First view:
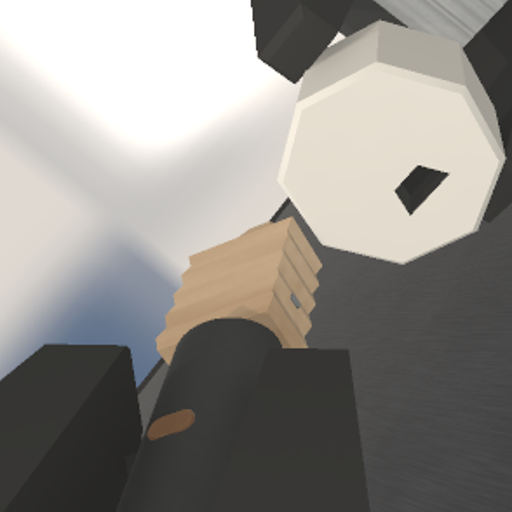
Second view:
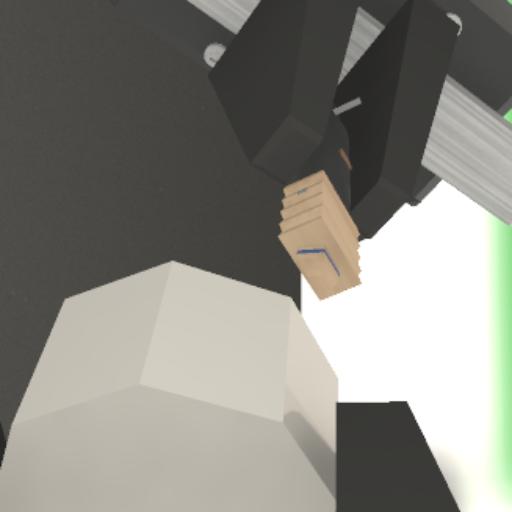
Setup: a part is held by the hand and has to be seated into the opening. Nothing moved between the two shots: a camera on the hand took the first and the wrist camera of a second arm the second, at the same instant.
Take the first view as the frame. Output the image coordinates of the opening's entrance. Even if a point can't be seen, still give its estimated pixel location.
(417, 186)
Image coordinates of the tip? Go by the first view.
(264, 231)
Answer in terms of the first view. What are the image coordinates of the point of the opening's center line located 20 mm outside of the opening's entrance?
(420, 277)
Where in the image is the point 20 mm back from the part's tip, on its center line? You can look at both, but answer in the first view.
(226, 363)
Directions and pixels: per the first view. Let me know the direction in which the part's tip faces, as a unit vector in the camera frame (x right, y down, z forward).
[0.02, -0.50, 0.86]
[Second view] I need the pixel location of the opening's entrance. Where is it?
(151, 369)
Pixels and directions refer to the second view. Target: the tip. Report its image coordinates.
(320, 284)
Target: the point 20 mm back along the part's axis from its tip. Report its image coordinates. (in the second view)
(322, 203)
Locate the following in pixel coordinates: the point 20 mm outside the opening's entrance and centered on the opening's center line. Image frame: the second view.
(181, 251)
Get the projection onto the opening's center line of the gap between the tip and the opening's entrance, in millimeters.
20.3
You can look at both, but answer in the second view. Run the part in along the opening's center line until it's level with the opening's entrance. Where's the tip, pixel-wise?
(318, 405)
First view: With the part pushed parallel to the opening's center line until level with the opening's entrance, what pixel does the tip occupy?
(286, 143)
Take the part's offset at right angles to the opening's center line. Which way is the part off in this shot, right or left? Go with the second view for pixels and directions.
It's off to the right.
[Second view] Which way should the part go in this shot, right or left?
It should go left.
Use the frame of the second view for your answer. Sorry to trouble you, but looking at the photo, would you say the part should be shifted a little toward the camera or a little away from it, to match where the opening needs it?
toward
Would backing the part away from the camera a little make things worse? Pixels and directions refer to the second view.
Yes
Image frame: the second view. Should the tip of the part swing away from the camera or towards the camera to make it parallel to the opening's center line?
Away
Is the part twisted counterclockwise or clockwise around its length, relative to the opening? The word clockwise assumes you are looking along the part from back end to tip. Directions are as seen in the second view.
Clockwise
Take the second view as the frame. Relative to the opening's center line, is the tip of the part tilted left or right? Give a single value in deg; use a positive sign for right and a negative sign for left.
0
